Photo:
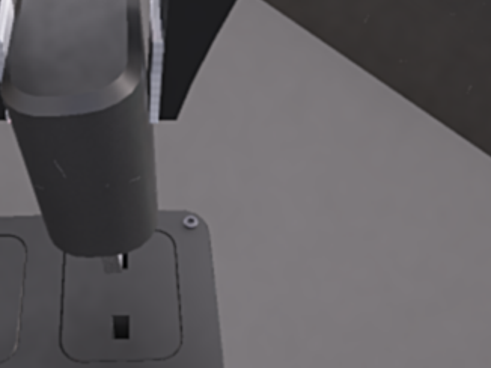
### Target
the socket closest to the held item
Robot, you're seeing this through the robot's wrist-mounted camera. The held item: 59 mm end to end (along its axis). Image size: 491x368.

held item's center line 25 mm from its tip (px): (99, 154)

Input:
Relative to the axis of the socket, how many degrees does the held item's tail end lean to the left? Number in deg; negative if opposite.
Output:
4

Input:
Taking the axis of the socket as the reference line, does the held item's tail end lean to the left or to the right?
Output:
left
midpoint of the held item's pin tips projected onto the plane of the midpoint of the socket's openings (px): (120, 287)
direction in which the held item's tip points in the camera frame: [0.12, 0.63, 0.76]
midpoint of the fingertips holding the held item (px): (84, 99)

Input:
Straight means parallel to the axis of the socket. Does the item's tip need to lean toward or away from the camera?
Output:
It needs to lean away from the camera.

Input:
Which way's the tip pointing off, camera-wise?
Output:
Toward the camera.

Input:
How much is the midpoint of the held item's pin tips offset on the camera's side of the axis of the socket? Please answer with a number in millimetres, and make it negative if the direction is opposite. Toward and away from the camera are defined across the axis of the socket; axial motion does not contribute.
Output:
-1.3
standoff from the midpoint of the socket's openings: 31.0 mm
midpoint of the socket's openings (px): (120, 291)

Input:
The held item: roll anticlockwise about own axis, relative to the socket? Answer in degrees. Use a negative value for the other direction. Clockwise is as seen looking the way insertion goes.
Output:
0
